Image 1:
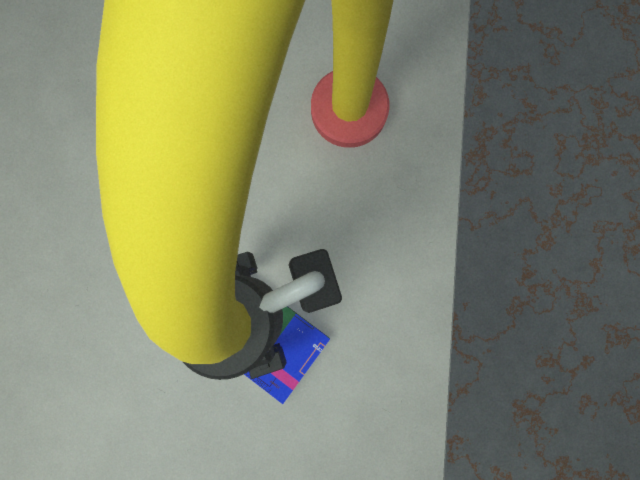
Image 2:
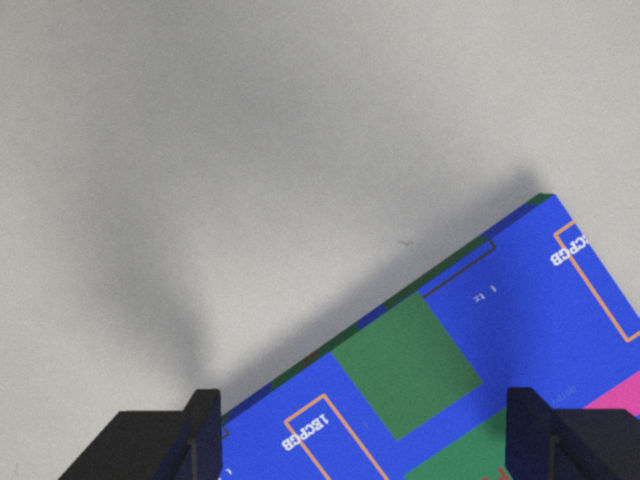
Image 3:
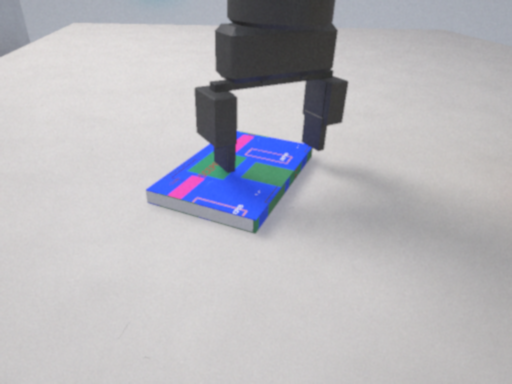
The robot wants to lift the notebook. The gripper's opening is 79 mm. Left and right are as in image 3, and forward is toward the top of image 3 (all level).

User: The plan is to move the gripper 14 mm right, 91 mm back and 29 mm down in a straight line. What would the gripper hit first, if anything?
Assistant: The notebook
